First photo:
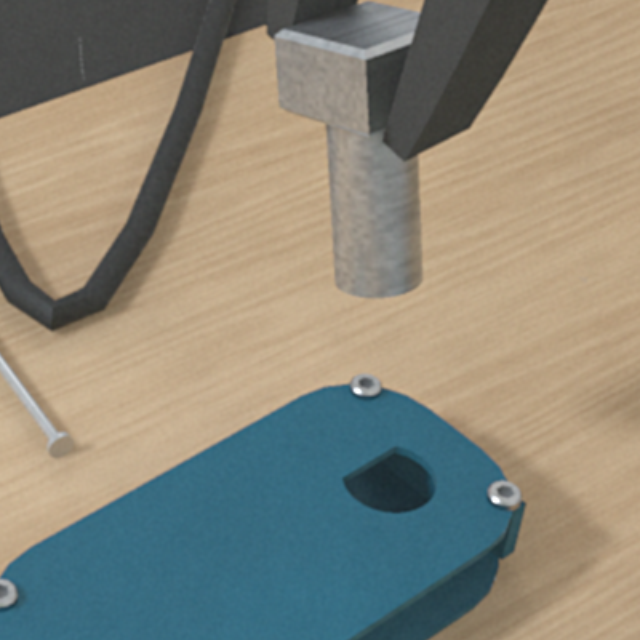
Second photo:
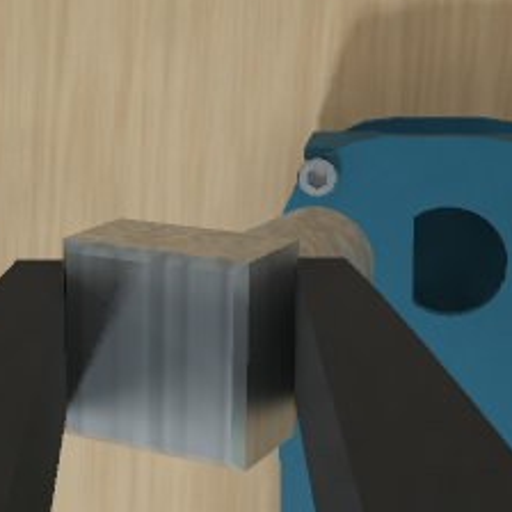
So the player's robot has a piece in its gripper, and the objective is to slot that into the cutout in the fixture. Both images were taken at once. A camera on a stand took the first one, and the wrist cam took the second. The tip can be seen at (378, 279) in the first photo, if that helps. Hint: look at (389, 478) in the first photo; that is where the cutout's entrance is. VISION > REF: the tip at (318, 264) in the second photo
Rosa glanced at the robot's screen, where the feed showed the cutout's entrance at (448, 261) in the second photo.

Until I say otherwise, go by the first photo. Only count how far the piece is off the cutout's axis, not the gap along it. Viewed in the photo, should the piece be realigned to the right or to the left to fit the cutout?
Right
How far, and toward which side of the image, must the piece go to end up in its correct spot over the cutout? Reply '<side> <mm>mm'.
right 7mm
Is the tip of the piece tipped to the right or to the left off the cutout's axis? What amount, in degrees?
Right, 10.5°
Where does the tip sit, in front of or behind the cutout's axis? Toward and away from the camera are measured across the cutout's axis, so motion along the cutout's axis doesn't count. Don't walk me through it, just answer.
Behind
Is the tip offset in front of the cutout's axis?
No
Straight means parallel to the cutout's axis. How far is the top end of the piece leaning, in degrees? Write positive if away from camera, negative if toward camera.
+13.3°
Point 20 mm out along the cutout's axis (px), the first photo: (405, 387)
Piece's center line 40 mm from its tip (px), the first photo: (366, 34)
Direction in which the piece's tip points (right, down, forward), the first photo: [0.11, 0.91, 0.41]
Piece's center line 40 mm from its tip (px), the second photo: (154, 350)
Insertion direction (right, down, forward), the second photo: [0.26, -0.22, 0.94]
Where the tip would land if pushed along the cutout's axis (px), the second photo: (338, 206)
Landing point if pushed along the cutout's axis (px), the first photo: (358, 409)
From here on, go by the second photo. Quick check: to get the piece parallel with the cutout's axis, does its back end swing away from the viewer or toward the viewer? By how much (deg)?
Away, 0.9°
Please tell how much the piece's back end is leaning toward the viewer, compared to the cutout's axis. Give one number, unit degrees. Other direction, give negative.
+0.9
